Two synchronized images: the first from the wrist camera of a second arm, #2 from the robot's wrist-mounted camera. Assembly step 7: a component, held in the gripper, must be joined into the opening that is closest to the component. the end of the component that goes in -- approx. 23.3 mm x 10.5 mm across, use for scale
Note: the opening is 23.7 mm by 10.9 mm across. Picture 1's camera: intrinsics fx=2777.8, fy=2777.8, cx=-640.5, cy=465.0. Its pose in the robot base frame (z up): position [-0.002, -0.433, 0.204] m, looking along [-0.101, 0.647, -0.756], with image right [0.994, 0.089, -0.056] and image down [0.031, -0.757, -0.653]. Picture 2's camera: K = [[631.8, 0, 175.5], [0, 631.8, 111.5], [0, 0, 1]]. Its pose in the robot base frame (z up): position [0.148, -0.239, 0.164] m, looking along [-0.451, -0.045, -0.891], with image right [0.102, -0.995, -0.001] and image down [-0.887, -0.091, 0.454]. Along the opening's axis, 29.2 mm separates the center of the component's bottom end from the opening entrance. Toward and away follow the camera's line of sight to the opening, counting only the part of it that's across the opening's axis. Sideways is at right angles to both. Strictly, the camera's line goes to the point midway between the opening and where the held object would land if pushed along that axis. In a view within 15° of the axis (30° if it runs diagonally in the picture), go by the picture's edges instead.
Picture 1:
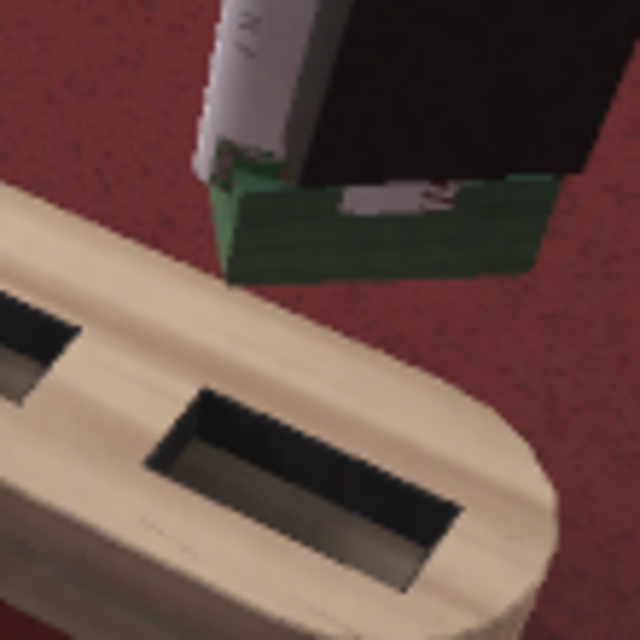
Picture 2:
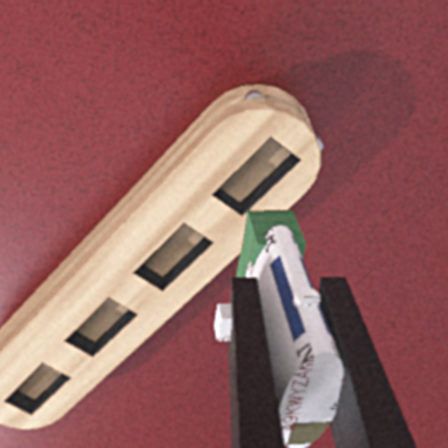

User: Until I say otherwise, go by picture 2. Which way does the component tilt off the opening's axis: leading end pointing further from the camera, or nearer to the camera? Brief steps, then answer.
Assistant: If it were straight, the component would be seen about 40° from end-on
It's seen about 45° from end-on
Its rear end leans 45 - 40 = 5° further from the camera, so its leading end points nearer to the camera
=> Nearer
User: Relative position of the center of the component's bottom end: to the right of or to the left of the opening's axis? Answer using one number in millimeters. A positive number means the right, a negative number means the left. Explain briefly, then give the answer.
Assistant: Leading end at (262, 246), opening at (255, 177)
Gap along the axis ≈ 29.2 mm
Pushed straight in, it lands at (249, 178)
Its miss has a component of 6.6 px to the left
Scale that way ≈ 3.61 px/mm
Offset = 6.6 / 3.61 = 1.8 mm
=> -1.8
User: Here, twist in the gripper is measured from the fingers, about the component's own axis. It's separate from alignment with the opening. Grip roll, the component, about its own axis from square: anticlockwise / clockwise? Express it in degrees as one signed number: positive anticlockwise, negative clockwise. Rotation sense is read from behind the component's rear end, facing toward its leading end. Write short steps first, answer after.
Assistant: Across its leading end, its midline runs from (241, 246) to (282, 246)
Square in the fingers, that would run from (241, 247) to (282, 244)
So it's rolled about 4° clockwise
=> -4
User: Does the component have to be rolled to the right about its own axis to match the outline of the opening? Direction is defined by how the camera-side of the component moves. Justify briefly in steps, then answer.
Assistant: Across its leading end, its midline runs from (241, 246) to (282, 246)
Matched to the opening, that would run from (246, 237) to (276, 255)
So it's rolled about 35° to the left
=> Yes
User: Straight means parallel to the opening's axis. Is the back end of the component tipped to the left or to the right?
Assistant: right
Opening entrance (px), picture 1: (300, 486)
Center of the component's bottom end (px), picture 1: (363, 232)
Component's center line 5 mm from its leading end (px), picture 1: (374, 191)
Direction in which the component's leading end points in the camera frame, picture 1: [0.13, 0.57, 0.81]
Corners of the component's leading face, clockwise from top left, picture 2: (247, 210), (290, 209), (275, 279), (235, 280)
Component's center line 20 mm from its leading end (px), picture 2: (282, 312)
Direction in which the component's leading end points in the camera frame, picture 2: [-0.10, -0.51, 0.85]
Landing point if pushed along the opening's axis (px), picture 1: (291, 471)
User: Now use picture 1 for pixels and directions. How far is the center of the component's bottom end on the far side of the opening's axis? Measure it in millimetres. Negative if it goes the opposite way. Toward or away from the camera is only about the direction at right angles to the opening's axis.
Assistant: +1.5
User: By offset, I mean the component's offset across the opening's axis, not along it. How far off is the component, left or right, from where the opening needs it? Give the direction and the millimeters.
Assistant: 1.1 mm left
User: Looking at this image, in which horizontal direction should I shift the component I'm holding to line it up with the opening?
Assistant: To the right.
